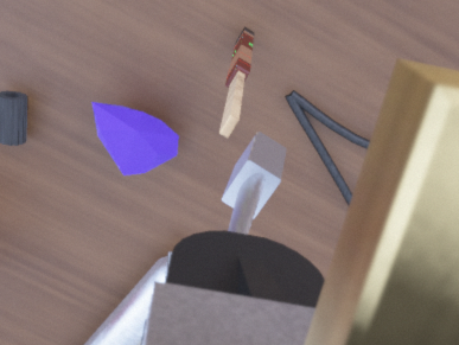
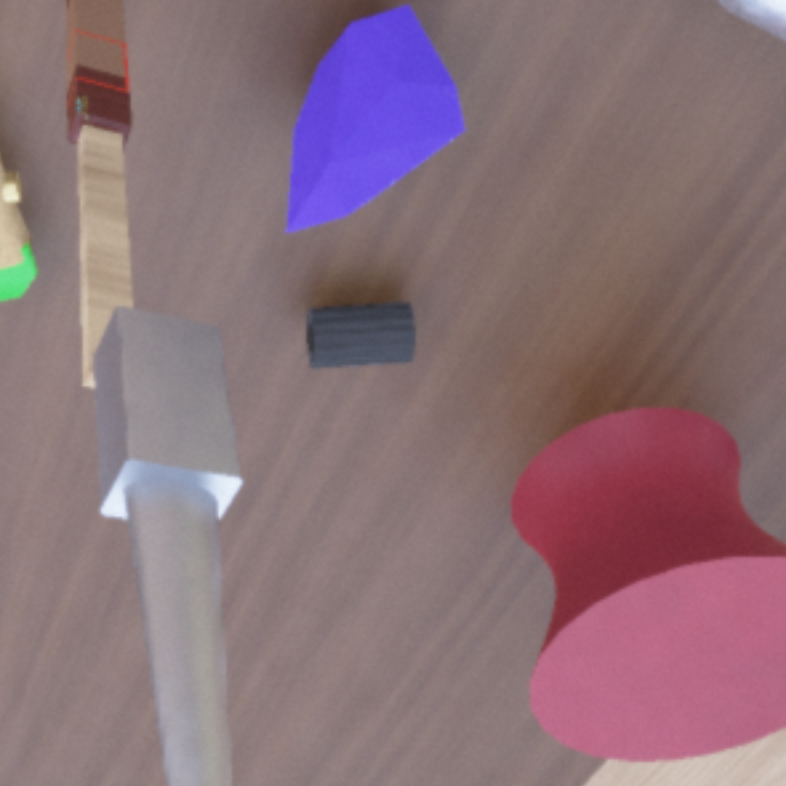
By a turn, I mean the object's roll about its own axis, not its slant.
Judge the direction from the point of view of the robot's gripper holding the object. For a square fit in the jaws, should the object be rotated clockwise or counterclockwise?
counterclockwise
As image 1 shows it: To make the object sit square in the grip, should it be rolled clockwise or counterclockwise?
counterclockwise
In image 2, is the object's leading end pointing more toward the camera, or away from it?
away
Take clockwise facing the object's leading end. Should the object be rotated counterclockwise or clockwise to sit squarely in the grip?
clockwise
